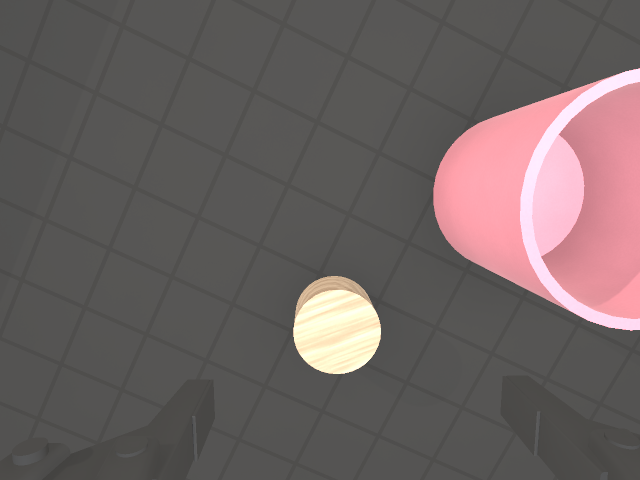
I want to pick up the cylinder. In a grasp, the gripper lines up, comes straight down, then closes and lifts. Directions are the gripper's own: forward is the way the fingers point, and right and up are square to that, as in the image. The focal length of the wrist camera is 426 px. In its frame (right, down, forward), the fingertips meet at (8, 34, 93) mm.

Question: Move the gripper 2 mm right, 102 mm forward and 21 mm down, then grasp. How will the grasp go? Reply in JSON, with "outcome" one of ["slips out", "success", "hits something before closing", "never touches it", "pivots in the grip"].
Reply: {"outcome": "success"}
